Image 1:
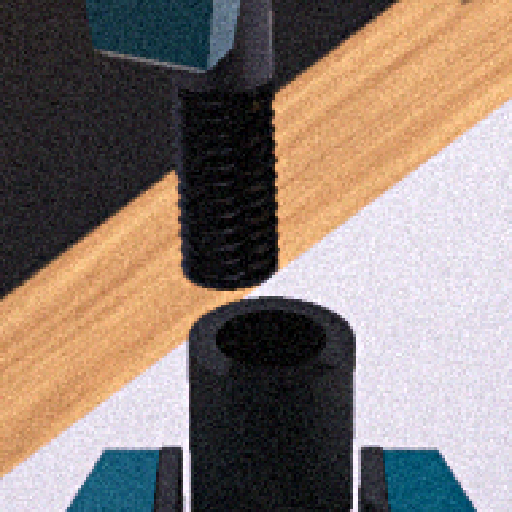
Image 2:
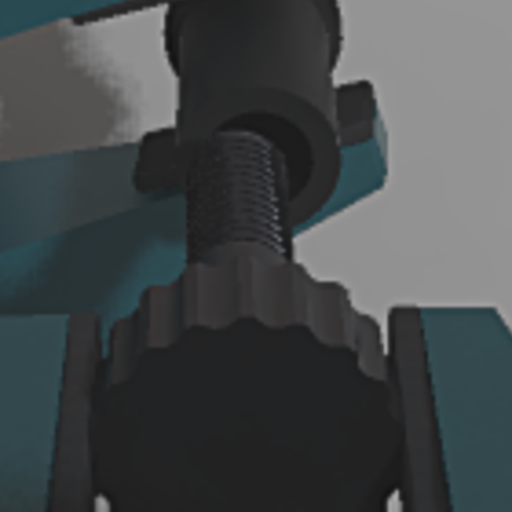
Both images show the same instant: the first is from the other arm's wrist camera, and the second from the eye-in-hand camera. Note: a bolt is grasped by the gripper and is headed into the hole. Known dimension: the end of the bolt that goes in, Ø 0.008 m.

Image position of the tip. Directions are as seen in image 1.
(230, 269)

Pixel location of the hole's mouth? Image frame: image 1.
(271, 338)

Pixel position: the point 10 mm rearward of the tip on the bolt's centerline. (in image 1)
(225, 150)

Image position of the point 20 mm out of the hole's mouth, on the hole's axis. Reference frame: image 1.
(271, 105)

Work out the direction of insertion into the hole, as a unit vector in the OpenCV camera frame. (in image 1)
[0.00, 0.96, 0.29]

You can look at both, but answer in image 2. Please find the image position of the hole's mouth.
(257, 161)

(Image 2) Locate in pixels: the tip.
(236, 174)

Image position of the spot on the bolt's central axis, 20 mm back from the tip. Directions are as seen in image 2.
(242, 322)

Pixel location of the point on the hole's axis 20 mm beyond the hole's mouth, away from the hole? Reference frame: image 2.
(263, 309)

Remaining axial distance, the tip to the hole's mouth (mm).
7 mm

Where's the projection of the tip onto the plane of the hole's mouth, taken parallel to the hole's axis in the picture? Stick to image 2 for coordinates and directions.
(236, 130)

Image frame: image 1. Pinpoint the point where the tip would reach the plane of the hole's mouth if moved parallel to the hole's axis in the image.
(231, 343)

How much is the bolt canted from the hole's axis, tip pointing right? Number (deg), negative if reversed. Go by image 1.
+1.7

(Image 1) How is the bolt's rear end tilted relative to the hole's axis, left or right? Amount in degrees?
1.7° left

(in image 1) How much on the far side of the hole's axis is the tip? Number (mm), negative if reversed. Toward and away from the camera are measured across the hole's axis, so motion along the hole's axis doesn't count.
-1
